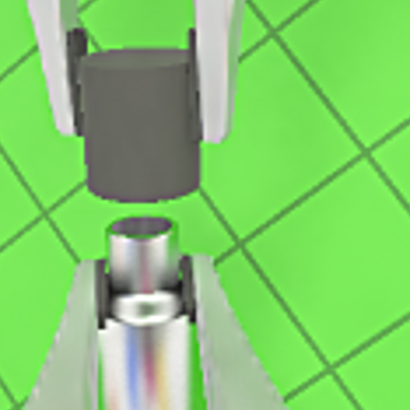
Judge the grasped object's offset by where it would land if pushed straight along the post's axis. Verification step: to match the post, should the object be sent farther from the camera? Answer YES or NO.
YES
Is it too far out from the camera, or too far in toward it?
Too far in toward the camera, 9 mm.
